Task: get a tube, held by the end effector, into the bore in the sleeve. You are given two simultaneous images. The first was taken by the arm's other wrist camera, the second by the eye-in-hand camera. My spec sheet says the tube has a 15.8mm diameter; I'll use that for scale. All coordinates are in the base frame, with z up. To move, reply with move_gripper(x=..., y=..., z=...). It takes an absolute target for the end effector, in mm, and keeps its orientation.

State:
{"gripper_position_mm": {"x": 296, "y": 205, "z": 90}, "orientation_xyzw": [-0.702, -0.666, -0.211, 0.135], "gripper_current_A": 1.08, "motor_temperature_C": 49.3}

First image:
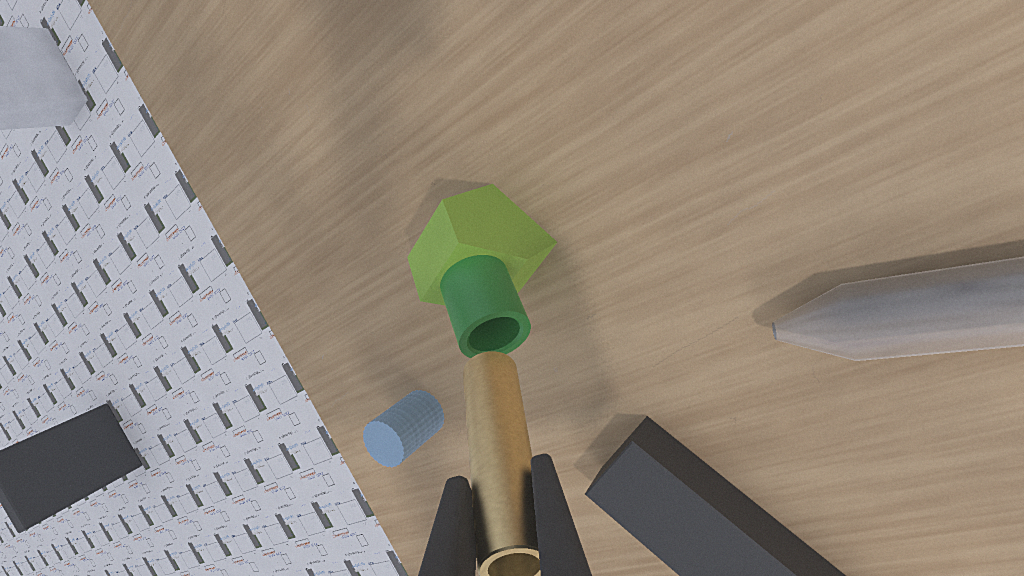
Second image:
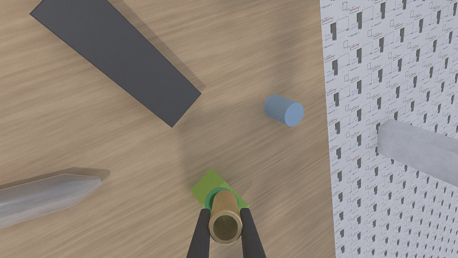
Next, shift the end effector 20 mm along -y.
move_gripper(x=296, y=185, z=90)
